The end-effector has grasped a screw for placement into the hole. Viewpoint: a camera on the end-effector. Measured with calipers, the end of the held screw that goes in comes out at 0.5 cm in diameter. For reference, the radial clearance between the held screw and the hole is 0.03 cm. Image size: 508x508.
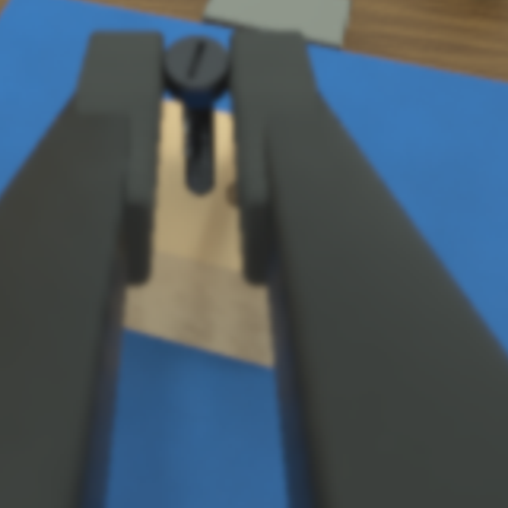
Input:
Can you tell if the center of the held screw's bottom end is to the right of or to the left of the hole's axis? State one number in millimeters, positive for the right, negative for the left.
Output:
-6.6

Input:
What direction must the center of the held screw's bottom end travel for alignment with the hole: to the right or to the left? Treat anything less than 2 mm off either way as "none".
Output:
right

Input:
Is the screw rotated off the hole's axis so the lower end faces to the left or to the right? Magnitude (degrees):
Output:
1° right

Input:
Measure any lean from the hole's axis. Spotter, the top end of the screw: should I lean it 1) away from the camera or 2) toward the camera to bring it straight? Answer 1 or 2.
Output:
1

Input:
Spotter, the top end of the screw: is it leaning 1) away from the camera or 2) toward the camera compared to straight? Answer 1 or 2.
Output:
2

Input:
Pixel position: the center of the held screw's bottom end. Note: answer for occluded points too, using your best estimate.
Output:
[200, 182]

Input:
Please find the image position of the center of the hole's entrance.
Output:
[242, 194]

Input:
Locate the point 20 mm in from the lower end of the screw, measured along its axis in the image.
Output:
[198, 104]

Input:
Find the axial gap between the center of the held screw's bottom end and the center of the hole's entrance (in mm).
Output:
2.7

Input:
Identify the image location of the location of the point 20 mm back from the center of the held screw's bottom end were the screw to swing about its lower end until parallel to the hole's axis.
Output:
[200, 94]

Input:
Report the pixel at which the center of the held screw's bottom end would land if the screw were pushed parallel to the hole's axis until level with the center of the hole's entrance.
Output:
[200, 193]

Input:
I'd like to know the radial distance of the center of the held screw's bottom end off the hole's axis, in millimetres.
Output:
6.6
